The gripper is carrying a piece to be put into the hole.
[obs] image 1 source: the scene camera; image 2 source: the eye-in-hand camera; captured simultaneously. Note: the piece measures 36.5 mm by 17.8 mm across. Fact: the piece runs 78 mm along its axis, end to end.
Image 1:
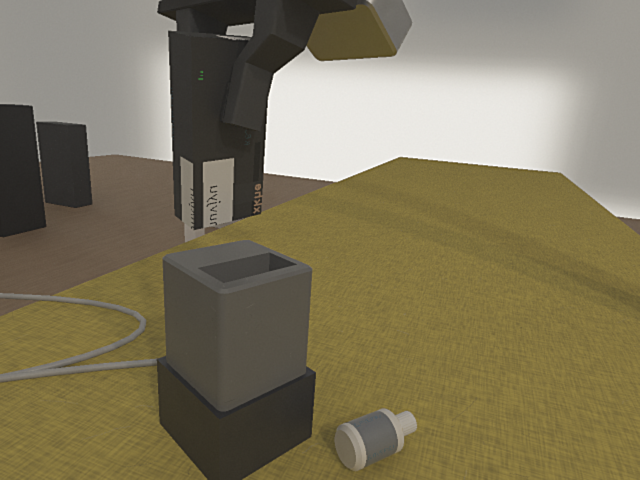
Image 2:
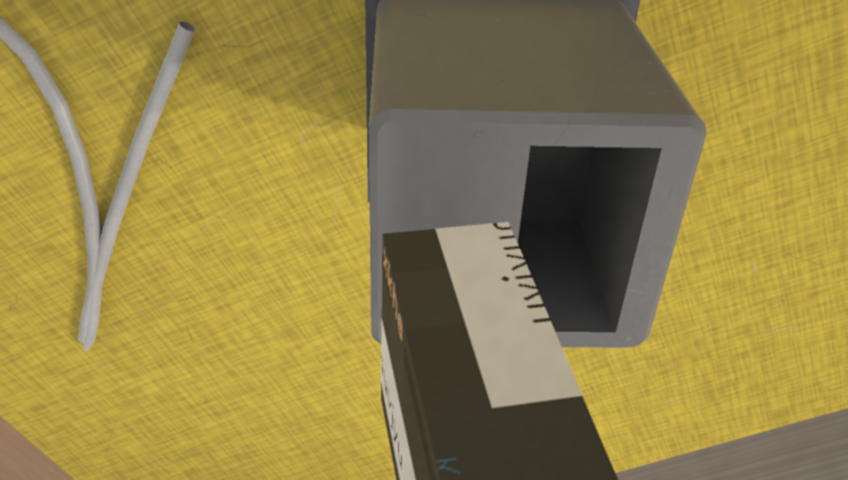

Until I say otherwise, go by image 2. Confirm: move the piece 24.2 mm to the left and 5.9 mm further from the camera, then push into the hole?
No. That move goes the wrong way. Tilt the piece's back end 8.2 degrees to the left and 7.4 degrees nearer to the camera, pivoting on its tip. Shift the piece 24.2 mm to the right and 5.9 mm further from the camera. Then slide it straight in.
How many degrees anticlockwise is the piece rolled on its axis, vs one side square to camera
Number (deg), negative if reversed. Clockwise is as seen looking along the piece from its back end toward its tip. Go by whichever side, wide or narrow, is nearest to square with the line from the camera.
-14.0
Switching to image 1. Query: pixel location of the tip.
(219, 214)
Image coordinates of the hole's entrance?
(248, 266)
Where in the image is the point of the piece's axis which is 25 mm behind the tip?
(219, 164)
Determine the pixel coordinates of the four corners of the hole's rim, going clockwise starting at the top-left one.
(197, 267), (269, 252), (297, 264), (223, 283)
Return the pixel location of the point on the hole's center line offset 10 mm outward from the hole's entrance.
(249, 245)
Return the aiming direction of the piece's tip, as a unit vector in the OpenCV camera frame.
[-0.12, 0.88, 0.46]
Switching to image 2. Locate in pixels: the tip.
(438, 318)
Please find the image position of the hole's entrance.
(577, 247)
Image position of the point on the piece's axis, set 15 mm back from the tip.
(460, 395)
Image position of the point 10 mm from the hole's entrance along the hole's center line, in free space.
(588, 283)
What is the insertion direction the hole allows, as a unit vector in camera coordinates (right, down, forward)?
[-0.03, -0.60, 0.80]
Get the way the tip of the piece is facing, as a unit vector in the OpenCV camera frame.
[-0.19, -0.66, 0.72]
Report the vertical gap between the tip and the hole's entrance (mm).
18.5 mm
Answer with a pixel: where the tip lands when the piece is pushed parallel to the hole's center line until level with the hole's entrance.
(434, 246)
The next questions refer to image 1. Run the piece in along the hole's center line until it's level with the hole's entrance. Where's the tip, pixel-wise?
(219, 251)
